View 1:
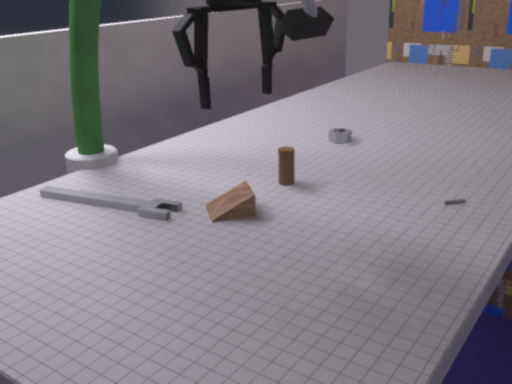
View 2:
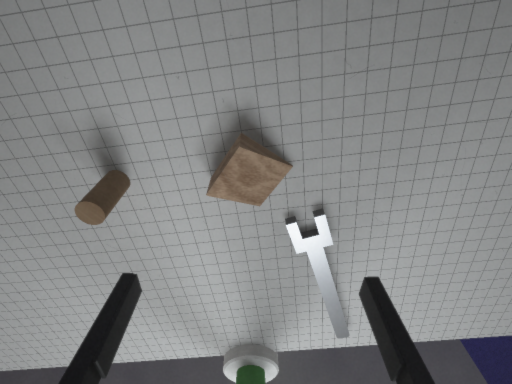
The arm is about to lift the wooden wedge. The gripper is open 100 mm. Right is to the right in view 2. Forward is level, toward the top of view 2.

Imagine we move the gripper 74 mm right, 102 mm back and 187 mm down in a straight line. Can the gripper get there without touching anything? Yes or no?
No
